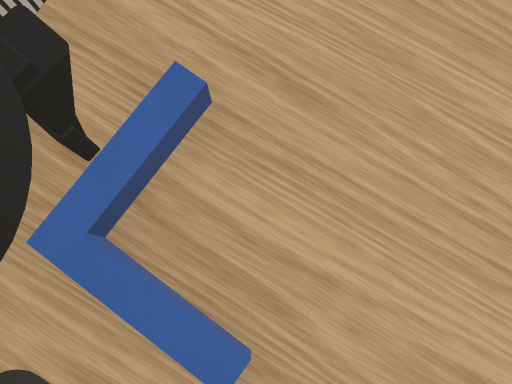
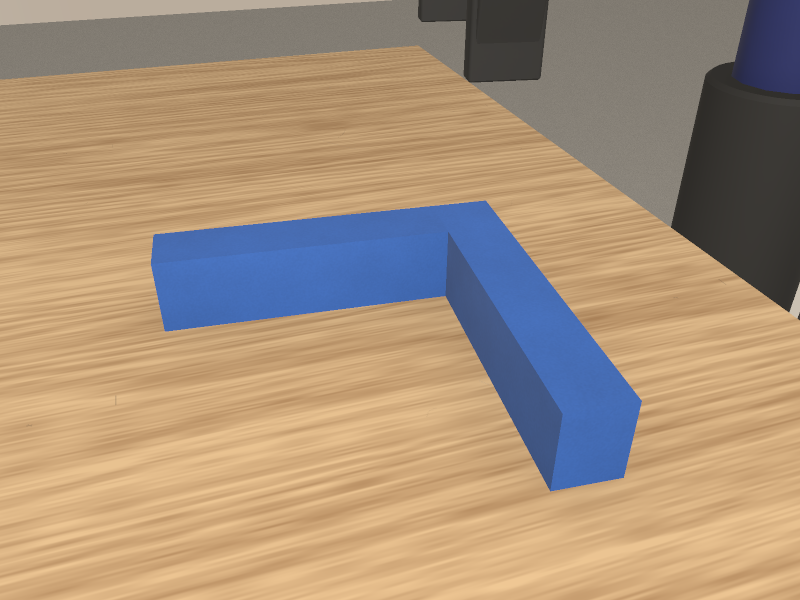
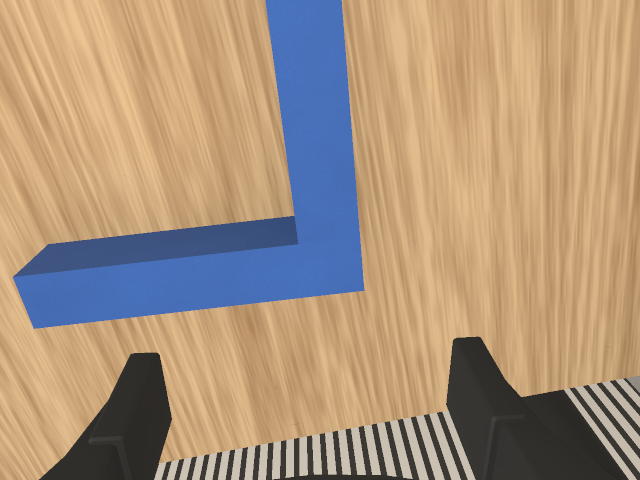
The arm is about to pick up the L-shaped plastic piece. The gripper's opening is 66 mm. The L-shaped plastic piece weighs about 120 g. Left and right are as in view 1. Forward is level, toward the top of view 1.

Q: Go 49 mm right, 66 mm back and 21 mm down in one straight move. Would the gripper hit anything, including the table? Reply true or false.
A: false
